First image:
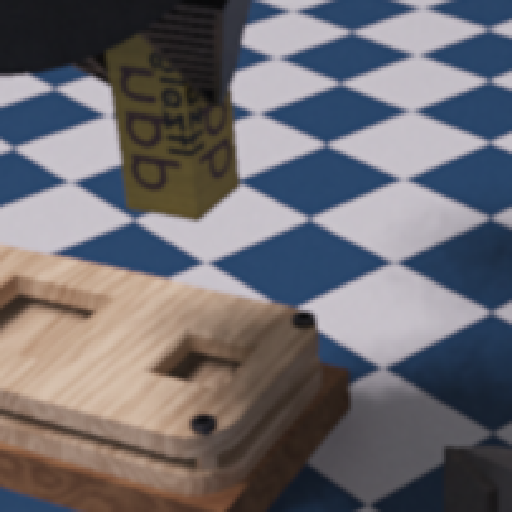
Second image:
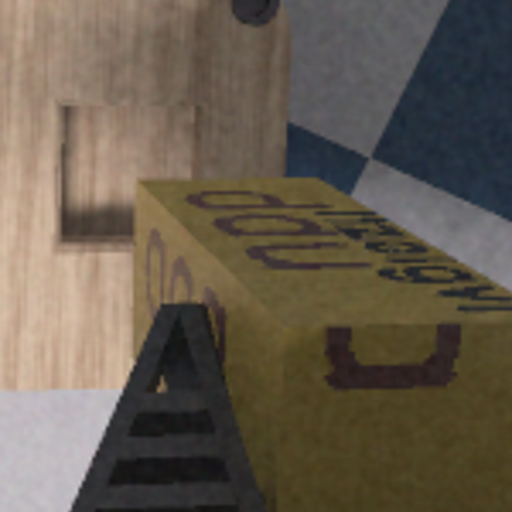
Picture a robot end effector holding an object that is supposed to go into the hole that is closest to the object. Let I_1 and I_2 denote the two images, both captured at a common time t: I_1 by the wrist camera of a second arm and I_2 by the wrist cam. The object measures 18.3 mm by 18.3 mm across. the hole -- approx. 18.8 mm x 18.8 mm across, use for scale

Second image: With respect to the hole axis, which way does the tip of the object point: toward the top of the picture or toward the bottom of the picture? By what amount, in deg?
0 degrees

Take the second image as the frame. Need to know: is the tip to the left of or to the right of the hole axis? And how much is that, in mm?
right, 0.6 mm

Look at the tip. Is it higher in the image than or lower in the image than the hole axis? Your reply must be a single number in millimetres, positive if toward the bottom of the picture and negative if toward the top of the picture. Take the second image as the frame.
+0.7

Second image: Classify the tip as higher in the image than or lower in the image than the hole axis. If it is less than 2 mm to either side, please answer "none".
none

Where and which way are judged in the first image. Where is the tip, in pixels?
(184, 197)

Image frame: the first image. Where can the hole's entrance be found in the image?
(202, 357)

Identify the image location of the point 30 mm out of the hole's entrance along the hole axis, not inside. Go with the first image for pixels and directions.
(189, 246)

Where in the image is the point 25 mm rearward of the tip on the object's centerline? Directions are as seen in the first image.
(172, 92)

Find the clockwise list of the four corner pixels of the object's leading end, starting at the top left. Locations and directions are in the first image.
(127, 208), (171, 174), (240, 186), (198, 222)

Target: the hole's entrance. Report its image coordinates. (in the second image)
(132, 177)

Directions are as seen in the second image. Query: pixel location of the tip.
(222, 267)

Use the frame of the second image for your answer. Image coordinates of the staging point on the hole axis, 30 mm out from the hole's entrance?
(186, 230)

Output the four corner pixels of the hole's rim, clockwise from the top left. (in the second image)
(64, 107), (205, 107), (198, 245), (60, 246)

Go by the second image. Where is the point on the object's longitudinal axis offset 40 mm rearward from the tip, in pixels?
(372, 414)

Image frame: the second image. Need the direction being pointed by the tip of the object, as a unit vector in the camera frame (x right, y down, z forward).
[-0.08, -0.20, 0.98]

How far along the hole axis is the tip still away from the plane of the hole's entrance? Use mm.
42.7 mm

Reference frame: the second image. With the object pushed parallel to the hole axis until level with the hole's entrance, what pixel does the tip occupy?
(137, 182)

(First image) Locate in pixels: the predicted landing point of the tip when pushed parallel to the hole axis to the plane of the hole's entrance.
(202, 359)
